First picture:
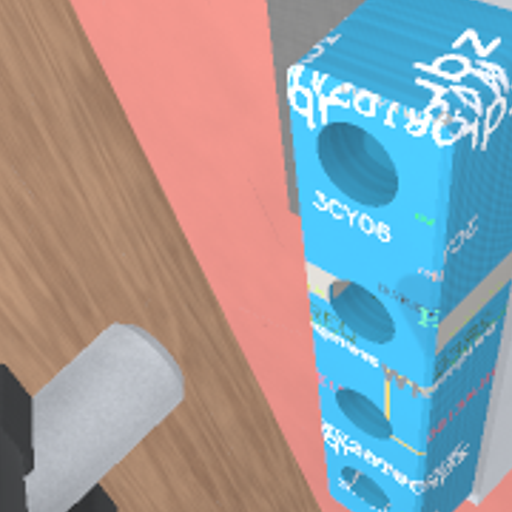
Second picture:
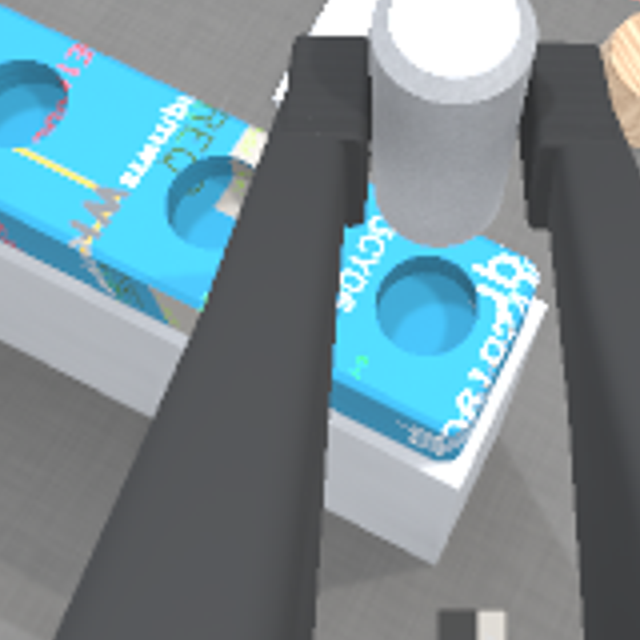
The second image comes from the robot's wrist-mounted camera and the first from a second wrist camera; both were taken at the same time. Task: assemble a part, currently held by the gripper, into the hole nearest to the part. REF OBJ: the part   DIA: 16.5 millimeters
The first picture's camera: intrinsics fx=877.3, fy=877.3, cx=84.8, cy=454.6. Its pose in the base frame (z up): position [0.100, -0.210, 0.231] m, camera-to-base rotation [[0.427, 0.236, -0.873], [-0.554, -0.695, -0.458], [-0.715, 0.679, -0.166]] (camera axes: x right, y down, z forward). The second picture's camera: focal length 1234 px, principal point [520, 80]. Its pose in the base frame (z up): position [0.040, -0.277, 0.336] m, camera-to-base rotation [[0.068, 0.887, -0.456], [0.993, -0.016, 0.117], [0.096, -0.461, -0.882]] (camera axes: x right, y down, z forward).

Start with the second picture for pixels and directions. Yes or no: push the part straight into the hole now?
Yes. It's lined up and straight, so slide it straight in.
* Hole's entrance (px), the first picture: [356, 165]
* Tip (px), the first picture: [154, 355]
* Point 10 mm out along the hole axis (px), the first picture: [316, 203]
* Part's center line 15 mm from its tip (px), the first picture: [87, 418]
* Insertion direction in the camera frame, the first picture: [0.72, -0.68, 0.17]
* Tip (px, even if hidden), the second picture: [438, 191]
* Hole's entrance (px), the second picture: [427, 304]
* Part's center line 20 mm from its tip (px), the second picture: [444, 125]
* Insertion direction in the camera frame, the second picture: [-0.10, 0.46, 0.88]
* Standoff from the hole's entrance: 48.3 mm
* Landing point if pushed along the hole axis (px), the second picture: [427, 304]
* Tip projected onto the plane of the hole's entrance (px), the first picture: [356, 165]
